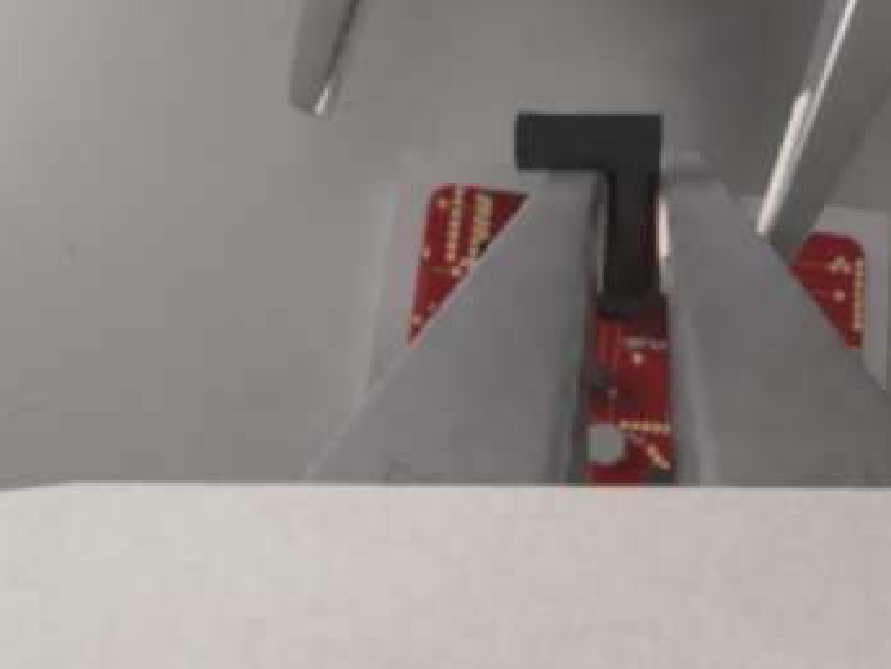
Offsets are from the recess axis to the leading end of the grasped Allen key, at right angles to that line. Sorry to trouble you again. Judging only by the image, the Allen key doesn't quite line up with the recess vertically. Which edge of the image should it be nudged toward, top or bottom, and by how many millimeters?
Top, 1.7 mm
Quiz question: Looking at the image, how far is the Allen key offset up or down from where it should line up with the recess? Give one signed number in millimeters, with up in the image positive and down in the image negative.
-1.7 mm
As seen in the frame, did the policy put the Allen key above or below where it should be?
Below
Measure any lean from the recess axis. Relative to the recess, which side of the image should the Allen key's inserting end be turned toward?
Left
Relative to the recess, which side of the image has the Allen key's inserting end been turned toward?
Right
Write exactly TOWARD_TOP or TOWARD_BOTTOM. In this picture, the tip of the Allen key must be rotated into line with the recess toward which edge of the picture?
TOWARD_TOP
